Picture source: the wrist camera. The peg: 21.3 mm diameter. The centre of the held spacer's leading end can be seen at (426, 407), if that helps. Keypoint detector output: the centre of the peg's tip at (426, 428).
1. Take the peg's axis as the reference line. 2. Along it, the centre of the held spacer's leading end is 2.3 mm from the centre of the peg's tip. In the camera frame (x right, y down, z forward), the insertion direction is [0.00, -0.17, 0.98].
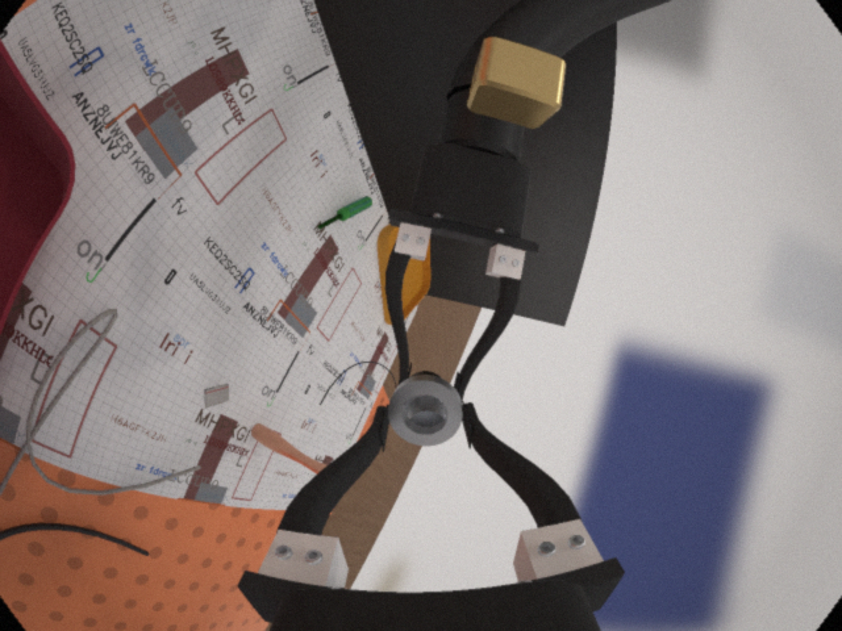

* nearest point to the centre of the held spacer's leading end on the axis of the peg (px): (426, 430)

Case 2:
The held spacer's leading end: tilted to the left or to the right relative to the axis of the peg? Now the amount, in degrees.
7° right

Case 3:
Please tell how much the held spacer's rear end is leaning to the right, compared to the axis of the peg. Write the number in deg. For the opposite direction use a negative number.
-7

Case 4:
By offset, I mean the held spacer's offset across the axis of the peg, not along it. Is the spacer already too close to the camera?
Yes
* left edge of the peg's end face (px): (406, 429)
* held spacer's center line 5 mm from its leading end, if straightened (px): (426, 412)

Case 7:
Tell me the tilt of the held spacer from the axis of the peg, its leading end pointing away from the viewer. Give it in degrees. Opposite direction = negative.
1
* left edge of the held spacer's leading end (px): (391, 407)
